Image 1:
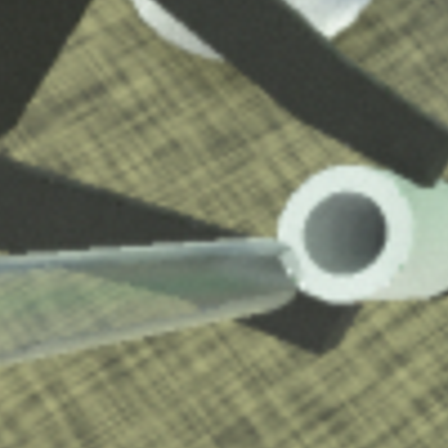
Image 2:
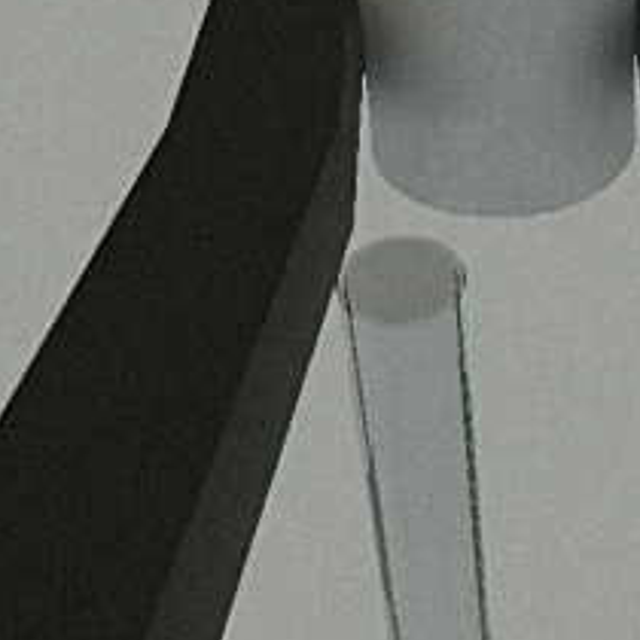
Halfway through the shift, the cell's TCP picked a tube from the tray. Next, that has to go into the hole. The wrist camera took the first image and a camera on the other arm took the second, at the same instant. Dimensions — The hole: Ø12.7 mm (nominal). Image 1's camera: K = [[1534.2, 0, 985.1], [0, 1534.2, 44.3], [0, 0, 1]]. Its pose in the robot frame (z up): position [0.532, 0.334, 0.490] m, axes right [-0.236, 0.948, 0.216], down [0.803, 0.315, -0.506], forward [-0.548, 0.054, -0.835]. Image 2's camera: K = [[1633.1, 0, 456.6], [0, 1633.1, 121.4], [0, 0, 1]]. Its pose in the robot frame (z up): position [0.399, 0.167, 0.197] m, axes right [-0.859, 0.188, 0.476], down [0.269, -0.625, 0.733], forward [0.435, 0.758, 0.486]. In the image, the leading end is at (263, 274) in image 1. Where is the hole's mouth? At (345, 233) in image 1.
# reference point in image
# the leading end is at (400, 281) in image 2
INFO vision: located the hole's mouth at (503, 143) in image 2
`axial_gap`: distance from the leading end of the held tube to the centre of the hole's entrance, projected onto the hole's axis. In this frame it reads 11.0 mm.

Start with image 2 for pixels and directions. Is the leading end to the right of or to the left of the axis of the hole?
Left
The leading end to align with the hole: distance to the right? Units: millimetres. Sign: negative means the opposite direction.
+9
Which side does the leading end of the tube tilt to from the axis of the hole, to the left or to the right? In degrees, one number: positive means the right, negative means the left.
-1
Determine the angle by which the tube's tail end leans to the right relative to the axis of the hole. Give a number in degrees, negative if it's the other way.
+1
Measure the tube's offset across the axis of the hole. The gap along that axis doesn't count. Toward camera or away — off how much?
3 mm toward the camera.
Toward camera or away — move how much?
3 mm away from the camera.
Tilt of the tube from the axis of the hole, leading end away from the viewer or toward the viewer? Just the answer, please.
Toward
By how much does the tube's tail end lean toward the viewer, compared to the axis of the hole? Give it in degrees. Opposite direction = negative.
-6
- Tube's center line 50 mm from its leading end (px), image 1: (101, 296)
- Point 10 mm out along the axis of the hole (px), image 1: (317, 231)
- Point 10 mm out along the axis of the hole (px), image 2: (507, 243)
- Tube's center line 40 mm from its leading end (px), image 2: (433, 573)
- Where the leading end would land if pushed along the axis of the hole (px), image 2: (391, 170)
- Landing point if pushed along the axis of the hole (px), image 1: (296, 274)
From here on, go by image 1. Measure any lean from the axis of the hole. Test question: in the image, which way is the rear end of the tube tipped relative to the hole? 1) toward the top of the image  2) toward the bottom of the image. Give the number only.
2
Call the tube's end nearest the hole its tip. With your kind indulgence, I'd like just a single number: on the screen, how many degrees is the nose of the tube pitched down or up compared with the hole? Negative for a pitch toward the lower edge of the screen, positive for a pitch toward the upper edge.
+2°
